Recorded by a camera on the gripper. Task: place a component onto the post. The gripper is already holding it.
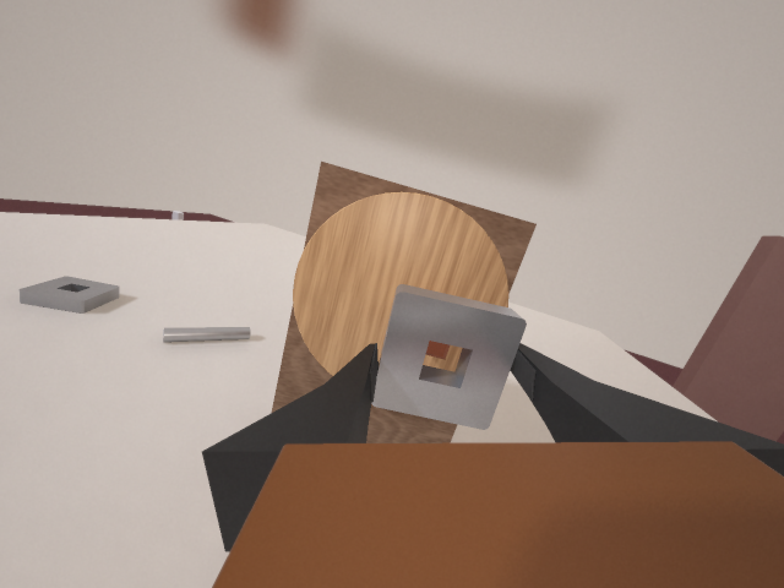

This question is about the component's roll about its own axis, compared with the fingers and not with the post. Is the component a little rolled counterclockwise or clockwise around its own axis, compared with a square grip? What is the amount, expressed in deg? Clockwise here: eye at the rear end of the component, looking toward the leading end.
Clockwise, 14.5°
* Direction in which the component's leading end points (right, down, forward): [0.03, -0.26, 0.97]

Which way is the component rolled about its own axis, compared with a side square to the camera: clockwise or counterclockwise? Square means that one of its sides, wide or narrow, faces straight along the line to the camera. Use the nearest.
Clockwise

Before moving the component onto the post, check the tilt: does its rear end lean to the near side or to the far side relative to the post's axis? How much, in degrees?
0.0°
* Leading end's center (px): (441, 350)
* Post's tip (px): (434, 341)
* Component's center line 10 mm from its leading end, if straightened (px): (444, 361)

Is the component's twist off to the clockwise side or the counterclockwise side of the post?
counterclockwise

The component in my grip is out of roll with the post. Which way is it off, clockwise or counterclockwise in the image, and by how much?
Counterclockwise, by 2.9°.
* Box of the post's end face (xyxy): [417, 326, 451, 357]
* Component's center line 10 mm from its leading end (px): (444, 361)

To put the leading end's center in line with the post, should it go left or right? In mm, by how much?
Left, 2 mm

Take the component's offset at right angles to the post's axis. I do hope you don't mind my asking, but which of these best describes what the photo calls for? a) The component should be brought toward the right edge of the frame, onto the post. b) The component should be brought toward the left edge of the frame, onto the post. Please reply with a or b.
b

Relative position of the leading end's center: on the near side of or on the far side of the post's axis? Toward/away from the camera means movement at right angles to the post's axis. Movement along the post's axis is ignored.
Far side
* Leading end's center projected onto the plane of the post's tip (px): (439, 343)
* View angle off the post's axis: 24.7°
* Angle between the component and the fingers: 0.0°
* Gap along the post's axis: 7 mm
